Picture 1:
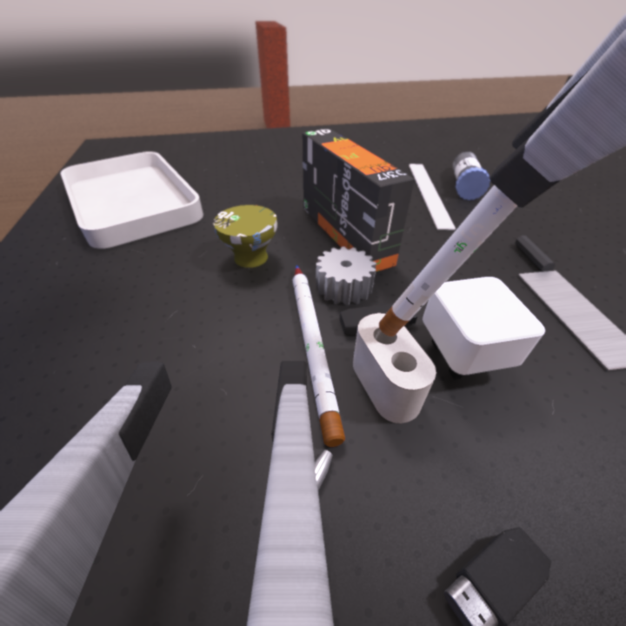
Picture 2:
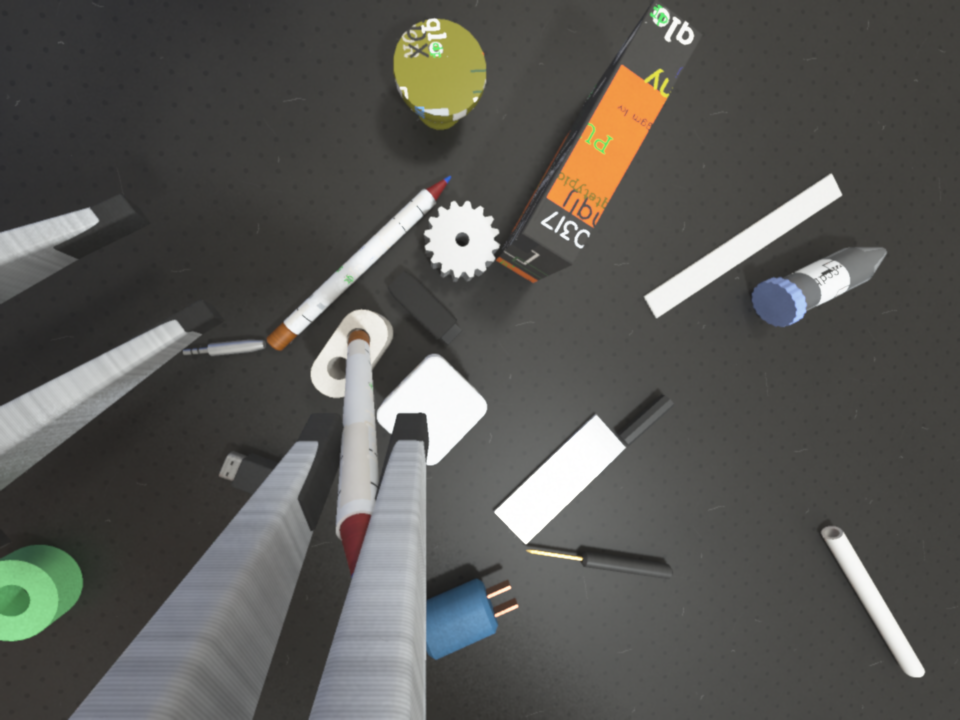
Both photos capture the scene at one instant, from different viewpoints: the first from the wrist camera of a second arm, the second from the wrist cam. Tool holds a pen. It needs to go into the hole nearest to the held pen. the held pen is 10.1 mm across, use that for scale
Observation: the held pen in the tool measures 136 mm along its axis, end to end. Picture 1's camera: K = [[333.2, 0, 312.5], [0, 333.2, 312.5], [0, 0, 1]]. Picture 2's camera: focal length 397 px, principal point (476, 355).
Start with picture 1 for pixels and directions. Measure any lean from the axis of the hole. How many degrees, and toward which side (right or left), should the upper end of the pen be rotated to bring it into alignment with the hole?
22° to the left
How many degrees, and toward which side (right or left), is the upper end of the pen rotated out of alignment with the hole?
22° to the right
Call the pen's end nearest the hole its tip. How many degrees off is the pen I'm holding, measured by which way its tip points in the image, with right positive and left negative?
-22°
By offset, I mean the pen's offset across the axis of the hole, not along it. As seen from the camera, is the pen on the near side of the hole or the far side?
far
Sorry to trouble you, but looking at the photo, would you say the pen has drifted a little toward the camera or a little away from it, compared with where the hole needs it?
away
